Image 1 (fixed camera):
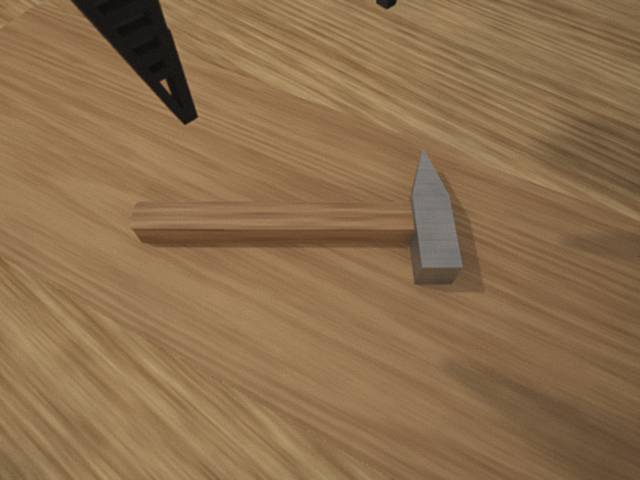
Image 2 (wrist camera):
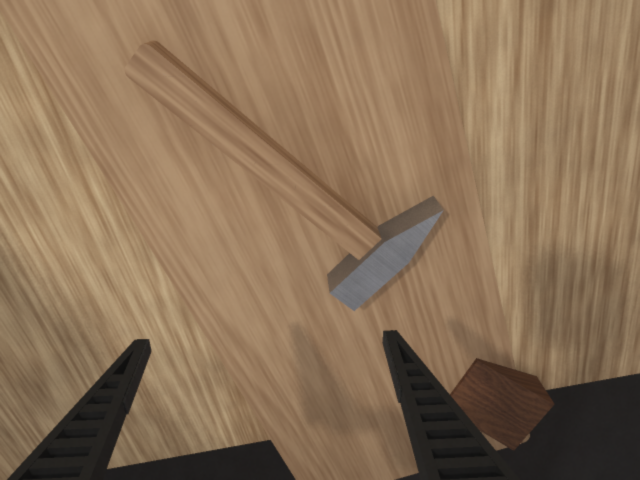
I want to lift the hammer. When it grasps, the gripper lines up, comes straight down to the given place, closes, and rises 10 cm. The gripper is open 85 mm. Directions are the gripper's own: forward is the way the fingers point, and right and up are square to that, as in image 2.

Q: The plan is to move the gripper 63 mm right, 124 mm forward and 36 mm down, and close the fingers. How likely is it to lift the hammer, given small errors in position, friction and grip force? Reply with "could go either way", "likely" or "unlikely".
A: likely

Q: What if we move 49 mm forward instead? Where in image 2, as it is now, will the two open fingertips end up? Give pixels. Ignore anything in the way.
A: [178, 272] and [363, 267]

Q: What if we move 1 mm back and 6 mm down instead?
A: [152, 360] and [382, 352]

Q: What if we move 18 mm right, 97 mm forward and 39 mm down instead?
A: [234, 284] and [378, 280]
